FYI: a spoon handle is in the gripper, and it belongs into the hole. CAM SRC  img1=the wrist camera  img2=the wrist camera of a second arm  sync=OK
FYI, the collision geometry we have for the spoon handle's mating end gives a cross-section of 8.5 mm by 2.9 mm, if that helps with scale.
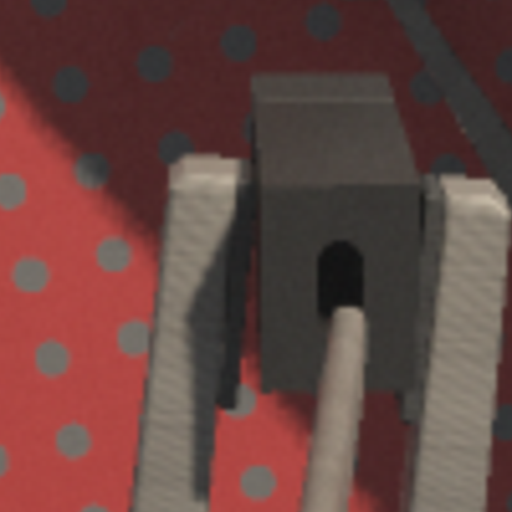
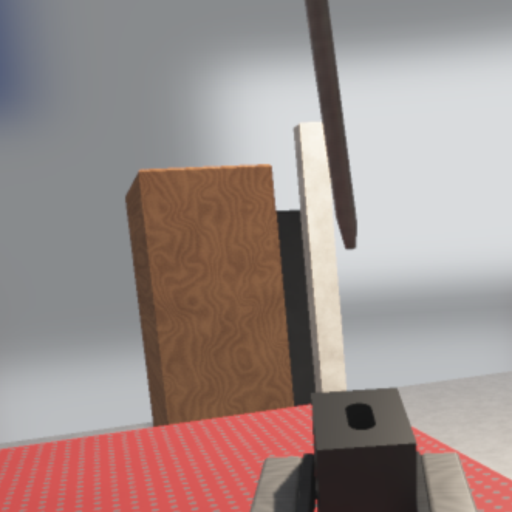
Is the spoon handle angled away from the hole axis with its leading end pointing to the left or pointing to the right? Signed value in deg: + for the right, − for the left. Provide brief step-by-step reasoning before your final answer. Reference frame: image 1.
Leading end at [350, 335]
30 mm back along its center line: [328, 479]
If it were straight, that would be at [371, 455]
The difference has a component of 47.1 px to the left
At about 13.07 px/mm, that's 47.1 / 13.07 = 3.6 mm
Its back end leans asin(3.6 / 30) = 7° that way, so its leading end points to the right
So: 7

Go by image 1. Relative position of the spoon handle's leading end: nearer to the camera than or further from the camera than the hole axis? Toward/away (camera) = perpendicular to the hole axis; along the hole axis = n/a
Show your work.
Image 1: leading end at [350, 335], hole at [340, 290]
Image 2: leading end at [349, 244], hole at [360, 416]
Let g be the gap along the axis, d the offset away from image 1's camera, and s the offset to the right in image 1
s ≈ 0.2 mm
In image 1 it looks 4.0 mm out along the axis: 0.29 g + 0.96 d = 4.0
In image 2 it looks 26.8 mm out along the axis: 0.89 g - 0.43 d + 0.12 s = 26.8
Solving: g = 28.0 mm, d = -4.3 mm
So: nearer

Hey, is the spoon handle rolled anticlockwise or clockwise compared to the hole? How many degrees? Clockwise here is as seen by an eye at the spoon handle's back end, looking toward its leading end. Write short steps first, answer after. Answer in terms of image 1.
Across its leading end, its midline runs from [340, 335] to [360, 335]
Matched to the hole, that would run from [340, 335] to [360, 335]
So it's rolled about 0°
So: 0°
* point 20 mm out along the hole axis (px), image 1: [351, 354]
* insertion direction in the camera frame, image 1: [-0.02, -0.39, 0.92]
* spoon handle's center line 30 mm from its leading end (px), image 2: [321, 39]
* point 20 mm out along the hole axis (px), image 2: [357, 300]
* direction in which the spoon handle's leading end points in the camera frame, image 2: [0.12, 0.88, 0.46]
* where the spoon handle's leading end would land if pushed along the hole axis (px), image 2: [354, 405]
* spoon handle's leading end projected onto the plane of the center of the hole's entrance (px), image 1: [334, 247]

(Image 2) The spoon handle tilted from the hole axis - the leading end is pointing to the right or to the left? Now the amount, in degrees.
right, 6°
